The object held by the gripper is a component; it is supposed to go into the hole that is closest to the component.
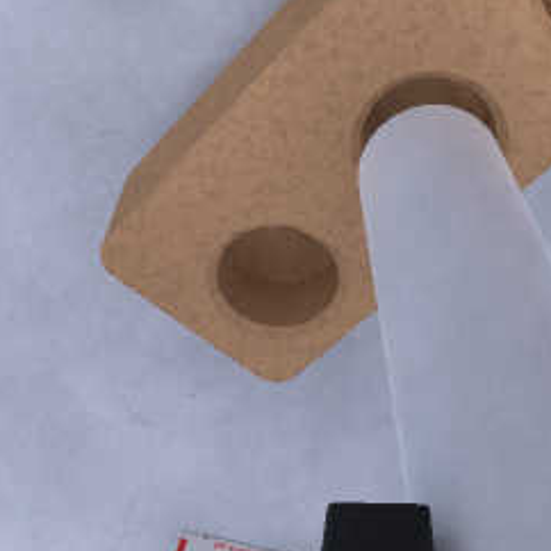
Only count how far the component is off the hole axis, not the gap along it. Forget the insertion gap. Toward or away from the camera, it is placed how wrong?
Too much toward the camera
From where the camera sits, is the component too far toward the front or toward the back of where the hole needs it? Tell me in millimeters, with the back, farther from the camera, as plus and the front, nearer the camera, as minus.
-3.5 mm
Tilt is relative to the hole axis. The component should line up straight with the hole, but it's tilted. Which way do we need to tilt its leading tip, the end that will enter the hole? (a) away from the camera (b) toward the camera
b
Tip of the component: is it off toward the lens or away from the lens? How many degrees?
Away from the lens, 6°
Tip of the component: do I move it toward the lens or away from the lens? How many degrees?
Toward the lens, 6°
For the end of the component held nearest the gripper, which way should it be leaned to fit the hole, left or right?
left
